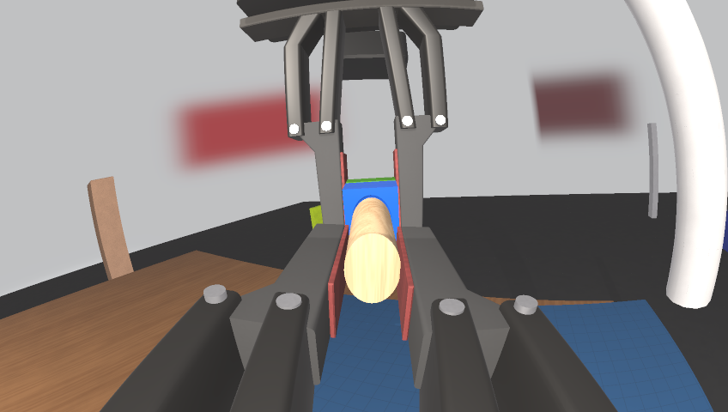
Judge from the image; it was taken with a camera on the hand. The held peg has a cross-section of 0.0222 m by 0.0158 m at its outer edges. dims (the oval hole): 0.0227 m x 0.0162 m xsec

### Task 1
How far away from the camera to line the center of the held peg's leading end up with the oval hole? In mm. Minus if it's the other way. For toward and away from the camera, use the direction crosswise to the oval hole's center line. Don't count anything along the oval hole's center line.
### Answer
2
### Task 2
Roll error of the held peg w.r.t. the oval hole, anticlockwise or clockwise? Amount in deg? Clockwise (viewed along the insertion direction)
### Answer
Clockwise, 4°
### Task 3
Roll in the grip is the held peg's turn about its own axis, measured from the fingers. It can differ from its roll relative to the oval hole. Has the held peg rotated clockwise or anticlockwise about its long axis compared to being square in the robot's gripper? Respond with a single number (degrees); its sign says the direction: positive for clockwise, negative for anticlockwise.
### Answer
-1
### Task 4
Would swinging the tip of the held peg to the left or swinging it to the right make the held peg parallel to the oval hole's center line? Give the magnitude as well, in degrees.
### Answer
Right, 1°
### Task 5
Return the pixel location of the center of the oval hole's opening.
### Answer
[372, 221]
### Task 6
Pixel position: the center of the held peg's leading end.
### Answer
[371, 224]
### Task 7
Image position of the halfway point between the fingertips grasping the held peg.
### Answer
[372, 247]
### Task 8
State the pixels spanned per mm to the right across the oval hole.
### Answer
2.3
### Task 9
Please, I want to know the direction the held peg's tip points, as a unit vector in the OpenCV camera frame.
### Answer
[0.01, -0.28, 0.96]
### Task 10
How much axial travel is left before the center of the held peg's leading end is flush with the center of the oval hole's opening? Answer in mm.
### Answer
10 mm
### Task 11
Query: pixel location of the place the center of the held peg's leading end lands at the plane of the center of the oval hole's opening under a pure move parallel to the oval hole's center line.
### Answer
[371, 216]
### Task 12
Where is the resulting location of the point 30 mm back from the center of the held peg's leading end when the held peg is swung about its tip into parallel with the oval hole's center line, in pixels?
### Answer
[369, 258]
